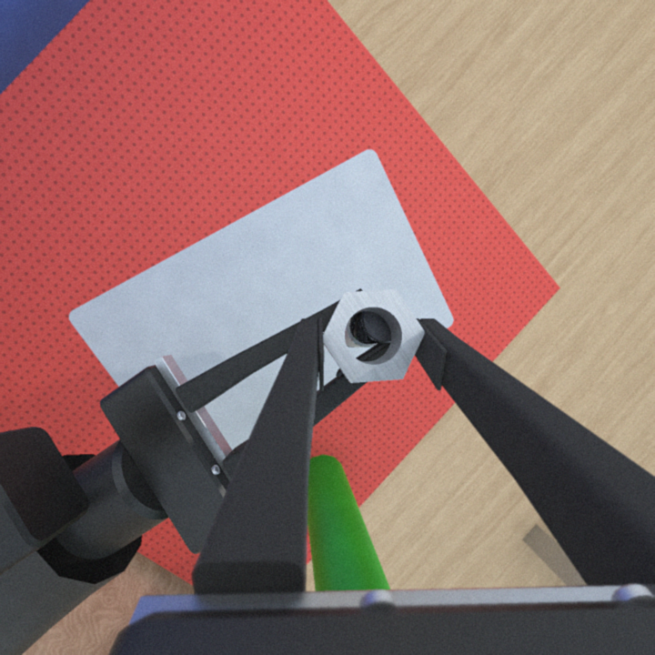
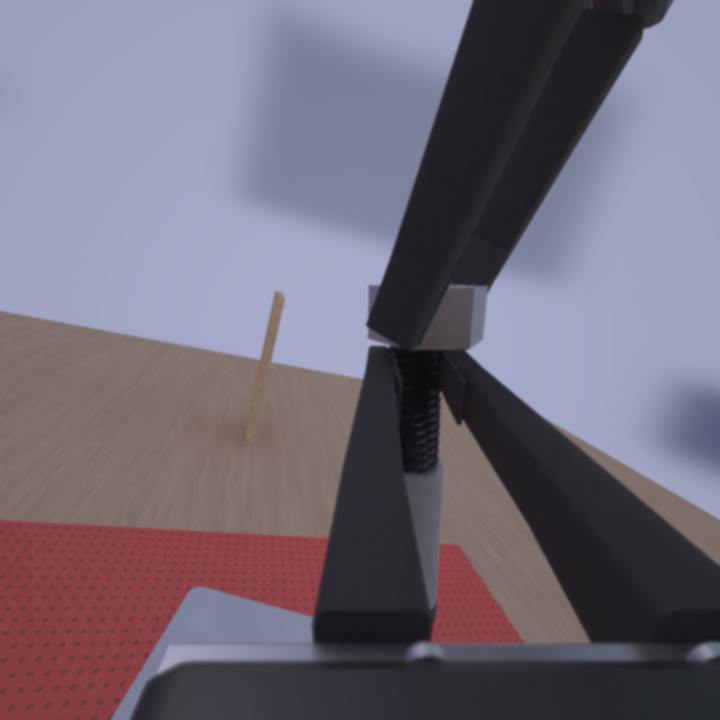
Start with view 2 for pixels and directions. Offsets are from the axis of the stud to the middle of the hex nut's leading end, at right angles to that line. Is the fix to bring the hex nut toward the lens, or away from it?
Away from the lens, 12.3 mm.
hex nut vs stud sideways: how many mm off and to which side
3.8 mm, right
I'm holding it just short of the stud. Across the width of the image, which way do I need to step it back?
To the left.
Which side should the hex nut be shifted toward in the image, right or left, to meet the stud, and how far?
Left, 3.8 mm
